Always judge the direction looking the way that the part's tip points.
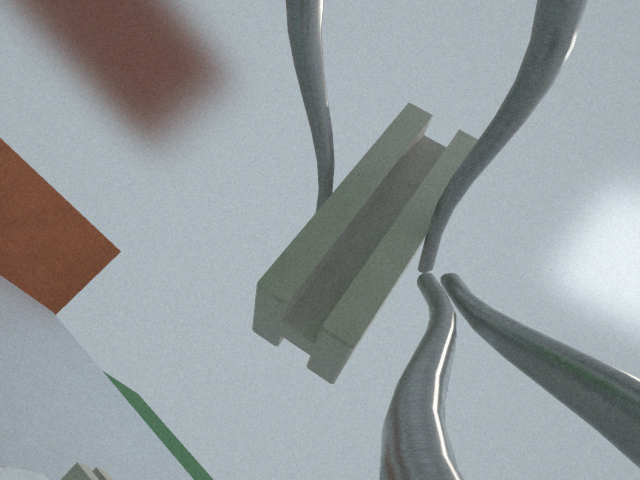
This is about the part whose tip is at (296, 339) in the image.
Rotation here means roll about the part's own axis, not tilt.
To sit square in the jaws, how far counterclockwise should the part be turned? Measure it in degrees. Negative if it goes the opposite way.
-17
